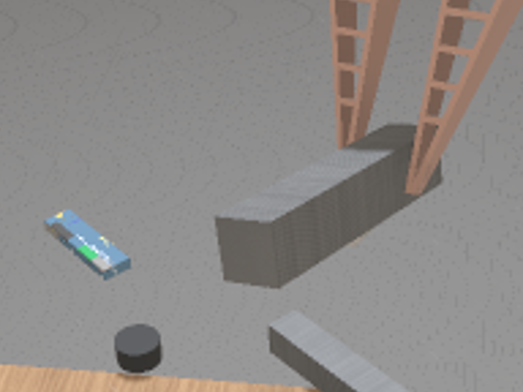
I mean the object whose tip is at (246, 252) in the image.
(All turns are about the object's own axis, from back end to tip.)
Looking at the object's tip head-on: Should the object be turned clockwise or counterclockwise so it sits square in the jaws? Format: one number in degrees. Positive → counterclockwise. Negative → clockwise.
-10

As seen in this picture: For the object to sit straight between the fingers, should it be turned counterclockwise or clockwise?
Clockwise

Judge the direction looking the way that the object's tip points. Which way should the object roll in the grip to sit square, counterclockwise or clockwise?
Counterclockwise
